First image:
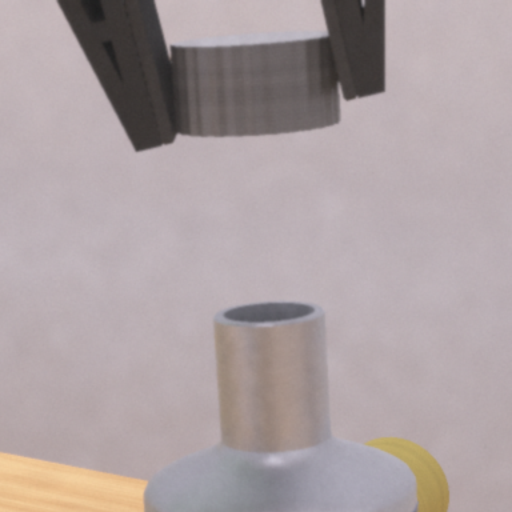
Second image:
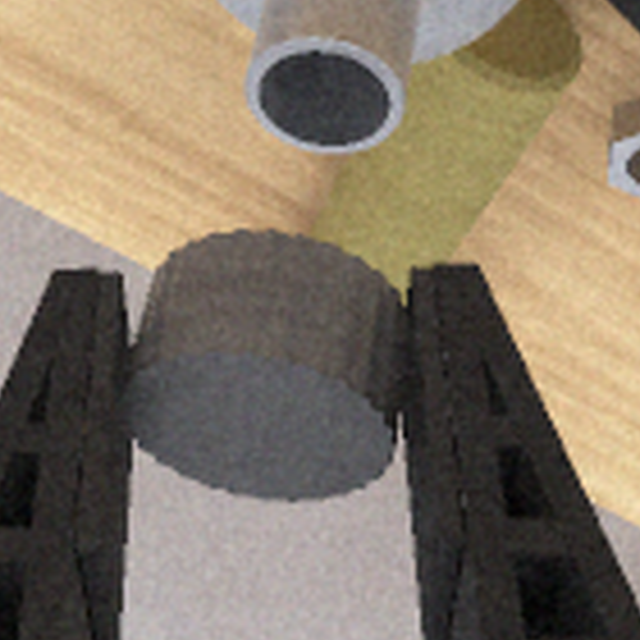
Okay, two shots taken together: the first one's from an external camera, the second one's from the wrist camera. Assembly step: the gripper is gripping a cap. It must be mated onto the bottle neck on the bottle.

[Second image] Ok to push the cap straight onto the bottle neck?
Yes. It's lined up and straight, so guide it straight on.
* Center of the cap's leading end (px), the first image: (257, 126)
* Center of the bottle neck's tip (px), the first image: (268, 312)
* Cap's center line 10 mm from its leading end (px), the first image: (253, 54)
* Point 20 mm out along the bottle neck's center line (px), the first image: (260, 175)
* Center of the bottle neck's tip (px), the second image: (323, 100)
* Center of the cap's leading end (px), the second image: (279, 313)
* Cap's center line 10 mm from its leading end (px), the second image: (260, 409)
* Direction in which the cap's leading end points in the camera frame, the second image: [0.16, -0.79, 0.60]
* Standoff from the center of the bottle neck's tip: 27.1 mm
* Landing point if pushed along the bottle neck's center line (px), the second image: (323, 95)
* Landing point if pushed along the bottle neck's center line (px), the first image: (268, 313)
